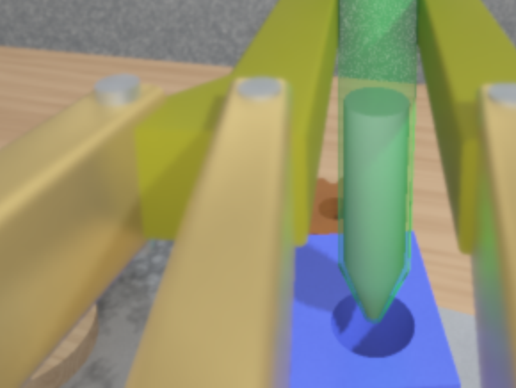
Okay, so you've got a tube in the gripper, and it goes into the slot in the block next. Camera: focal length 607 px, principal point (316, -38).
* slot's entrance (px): (372, 322)
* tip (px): (372, 316)
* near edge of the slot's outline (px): (372, 357)
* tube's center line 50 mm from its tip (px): (376, 103)
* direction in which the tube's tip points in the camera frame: [0.01, 0.97, 0.23]
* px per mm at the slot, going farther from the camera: 3.8
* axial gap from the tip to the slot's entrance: 0.2 mm
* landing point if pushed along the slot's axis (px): (372, 317)
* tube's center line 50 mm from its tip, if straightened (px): (374, 103)
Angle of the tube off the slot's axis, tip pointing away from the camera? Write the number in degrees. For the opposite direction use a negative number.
0.0
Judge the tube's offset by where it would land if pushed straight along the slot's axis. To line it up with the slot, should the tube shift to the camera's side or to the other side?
the camera's side
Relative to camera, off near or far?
Far
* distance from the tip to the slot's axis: 1.3 mm
